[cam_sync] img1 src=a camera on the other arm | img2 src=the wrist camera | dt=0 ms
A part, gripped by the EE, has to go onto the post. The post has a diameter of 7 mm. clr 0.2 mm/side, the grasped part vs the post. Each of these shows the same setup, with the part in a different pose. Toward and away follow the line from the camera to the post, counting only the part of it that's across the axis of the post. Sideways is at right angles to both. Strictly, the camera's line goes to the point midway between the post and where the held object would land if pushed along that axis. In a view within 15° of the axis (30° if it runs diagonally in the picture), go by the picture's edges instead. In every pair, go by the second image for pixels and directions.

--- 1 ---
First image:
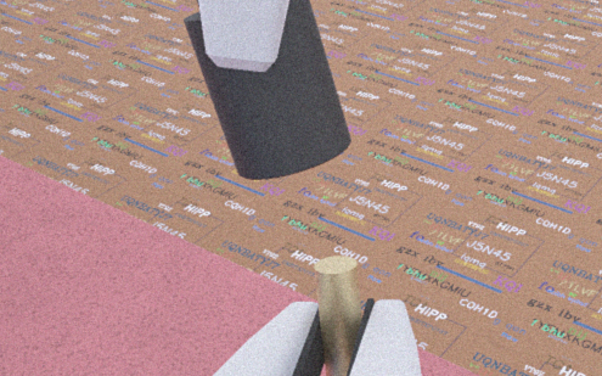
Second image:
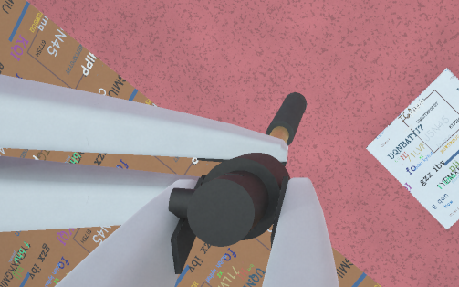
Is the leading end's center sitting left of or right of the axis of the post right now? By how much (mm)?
0.6 mm right
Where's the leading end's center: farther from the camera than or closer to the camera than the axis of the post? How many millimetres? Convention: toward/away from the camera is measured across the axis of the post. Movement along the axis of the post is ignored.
5.9 mm closer
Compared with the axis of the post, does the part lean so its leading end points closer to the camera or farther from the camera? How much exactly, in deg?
10° farther
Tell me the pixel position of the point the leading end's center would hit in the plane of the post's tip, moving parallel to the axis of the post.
(265, 169)

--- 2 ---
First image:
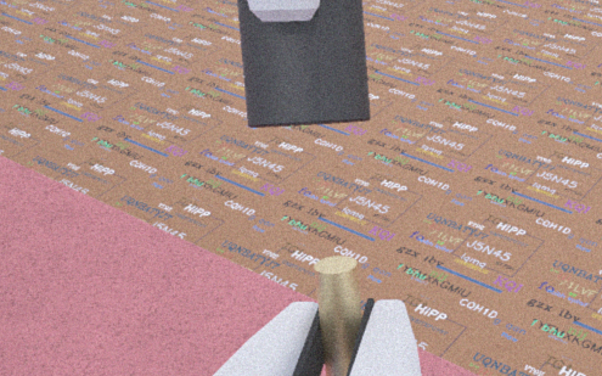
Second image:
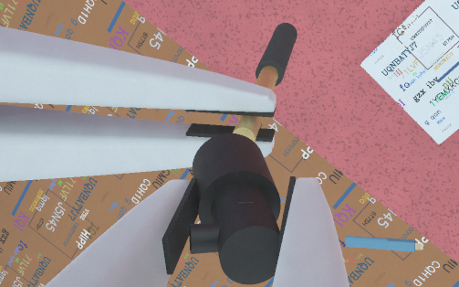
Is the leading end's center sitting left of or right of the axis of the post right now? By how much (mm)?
0.8 mm left
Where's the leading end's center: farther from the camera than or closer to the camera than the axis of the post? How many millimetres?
1.5 mm closer
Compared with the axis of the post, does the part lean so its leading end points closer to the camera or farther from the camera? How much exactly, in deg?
7° farther
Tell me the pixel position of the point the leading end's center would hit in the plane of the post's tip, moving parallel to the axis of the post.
(242, 133)

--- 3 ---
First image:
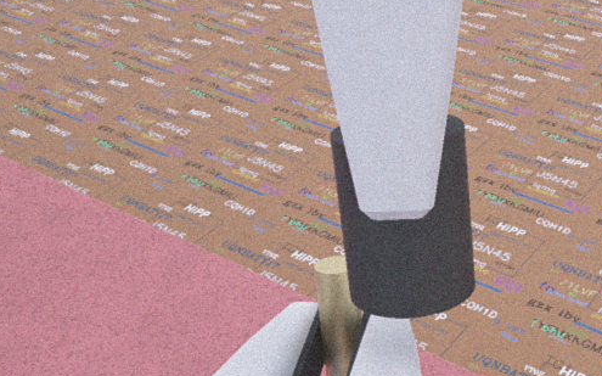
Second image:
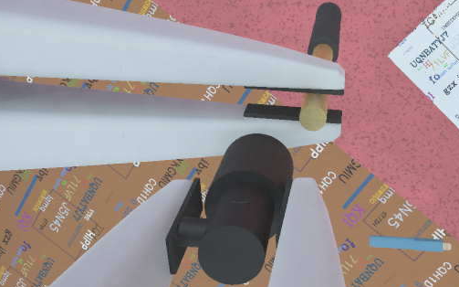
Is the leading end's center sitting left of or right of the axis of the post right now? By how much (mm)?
10.8 mm left
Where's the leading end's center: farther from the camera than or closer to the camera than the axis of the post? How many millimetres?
16.1 mm farther
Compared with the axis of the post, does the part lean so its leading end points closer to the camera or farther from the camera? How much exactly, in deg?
2° farther
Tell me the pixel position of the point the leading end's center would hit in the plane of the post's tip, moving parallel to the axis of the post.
(259, 163)
